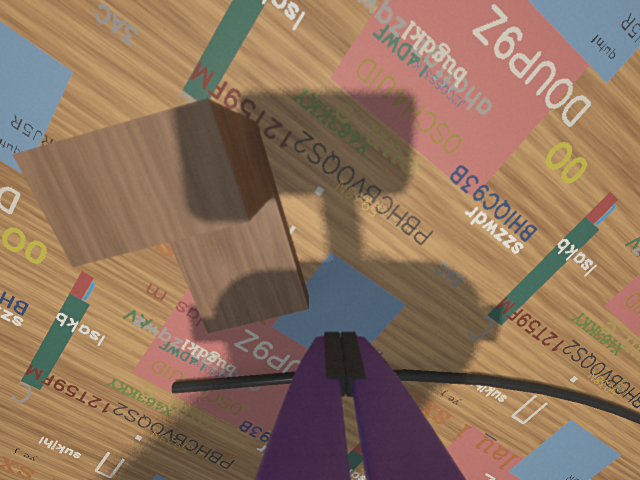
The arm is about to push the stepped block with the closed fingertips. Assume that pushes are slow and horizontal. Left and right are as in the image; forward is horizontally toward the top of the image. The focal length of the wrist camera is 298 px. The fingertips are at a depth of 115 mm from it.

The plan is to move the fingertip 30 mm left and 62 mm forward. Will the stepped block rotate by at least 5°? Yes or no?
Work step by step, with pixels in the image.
The push goes from (339, 340) to (250, 174).
In the image, it goes mostly up.
The center of mass is at (205, 207). Projected to the push's height, it's at (200, 210).
The push's line passes right of the center of mass.
Pushing up, right of the center of mass, turns it counterclockwise.
Answer: Yes

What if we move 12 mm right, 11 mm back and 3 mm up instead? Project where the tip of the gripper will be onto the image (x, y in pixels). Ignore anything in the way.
(370, 368)

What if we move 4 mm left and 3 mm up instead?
(328, 344)

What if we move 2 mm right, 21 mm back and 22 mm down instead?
(339, 349)
